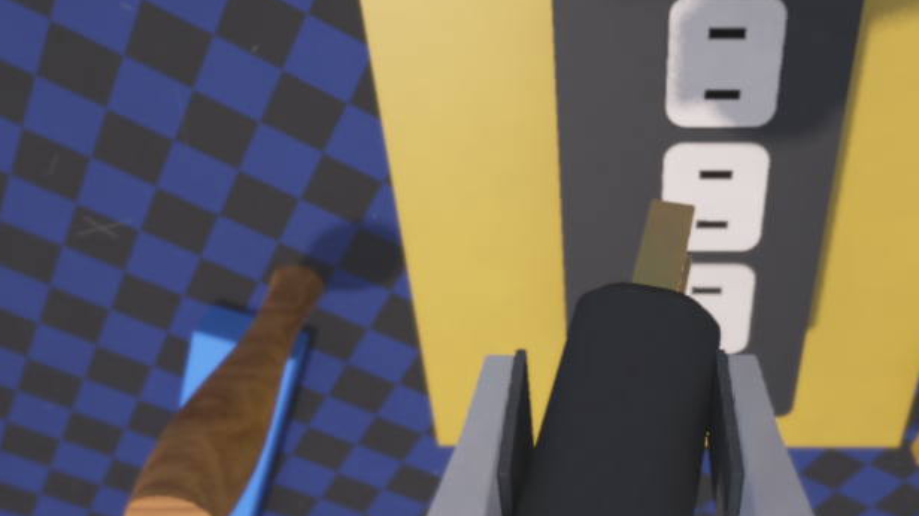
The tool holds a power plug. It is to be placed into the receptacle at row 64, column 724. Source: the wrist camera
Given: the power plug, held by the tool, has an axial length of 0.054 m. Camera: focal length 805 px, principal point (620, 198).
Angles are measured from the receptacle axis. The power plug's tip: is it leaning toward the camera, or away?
toward
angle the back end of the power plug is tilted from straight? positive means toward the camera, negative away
-15.8°
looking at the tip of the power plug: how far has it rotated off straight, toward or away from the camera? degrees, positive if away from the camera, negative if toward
-15.8°
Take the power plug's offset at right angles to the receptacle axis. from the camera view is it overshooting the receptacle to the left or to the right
to the left
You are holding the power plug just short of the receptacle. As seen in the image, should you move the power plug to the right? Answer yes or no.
Yes
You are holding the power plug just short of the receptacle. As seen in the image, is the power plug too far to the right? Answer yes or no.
No
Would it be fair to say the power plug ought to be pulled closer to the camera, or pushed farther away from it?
pulled
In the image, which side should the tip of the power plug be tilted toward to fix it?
Left
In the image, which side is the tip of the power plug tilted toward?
Right
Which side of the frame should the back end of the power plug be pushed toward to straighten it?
Right
